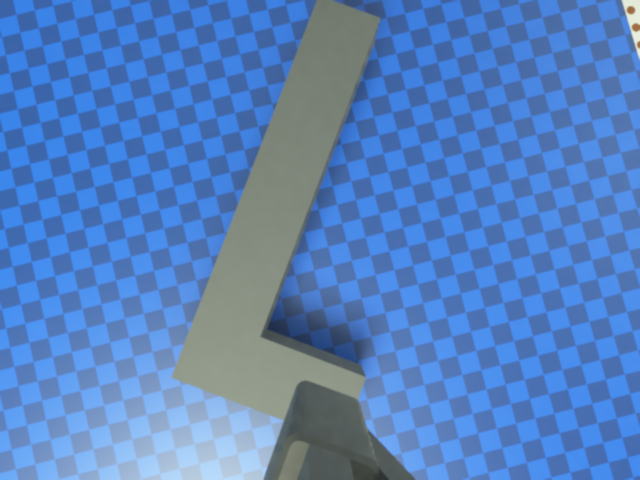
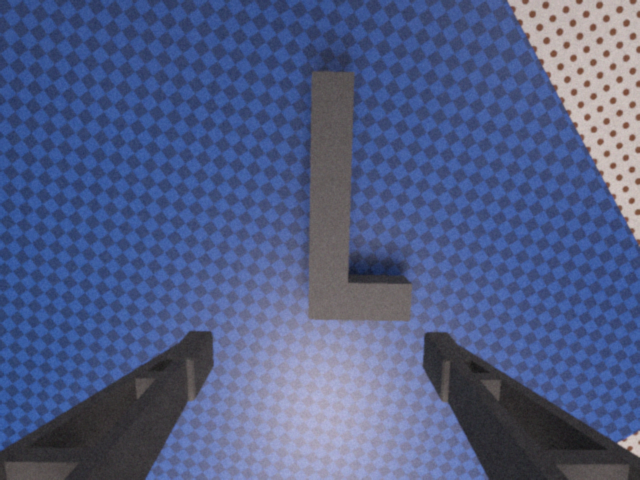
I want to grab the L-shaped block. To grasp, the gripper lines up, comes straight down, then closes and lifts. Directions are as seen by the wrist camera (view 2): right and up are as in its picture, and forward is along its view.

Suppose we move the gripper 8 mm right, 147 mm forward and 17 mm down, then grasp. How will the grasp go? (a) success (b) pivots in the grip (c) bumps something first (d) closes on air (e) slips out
c

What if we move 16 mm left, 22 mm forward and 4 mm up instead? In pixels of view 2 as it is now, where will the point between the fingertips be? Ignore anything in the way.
(276, 322)

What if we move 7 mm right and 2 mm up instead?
(338, 343)
